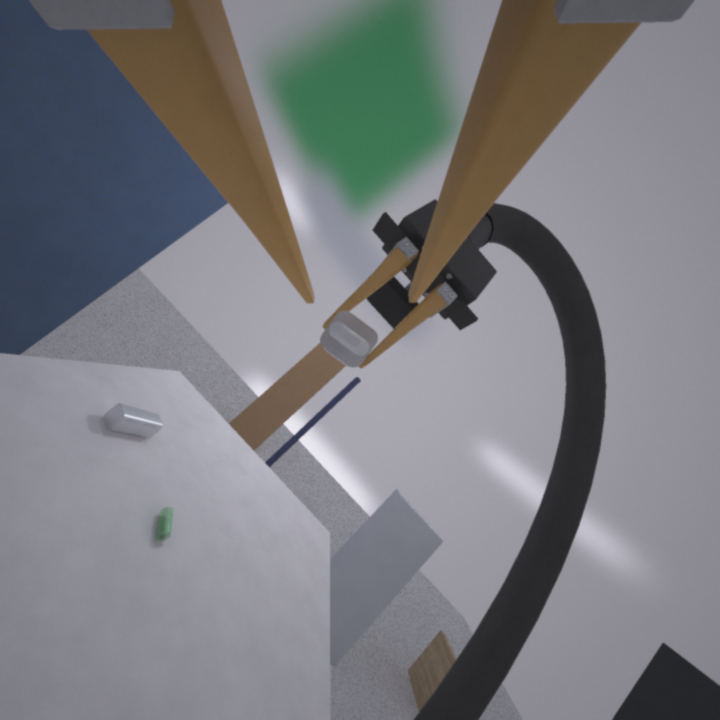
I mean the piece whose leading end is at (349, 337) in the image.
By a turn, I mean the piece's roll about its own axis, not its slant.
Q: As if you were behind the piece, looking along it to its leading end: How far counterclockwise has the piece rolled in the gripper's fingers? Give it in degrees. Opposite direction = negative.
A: -11.2
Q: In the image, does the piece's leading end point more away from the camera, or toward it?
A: Toward
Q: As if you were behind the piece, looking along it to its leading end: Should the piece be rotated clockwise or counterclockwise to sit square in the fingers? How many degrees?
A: Counterclockwise, 11.2°
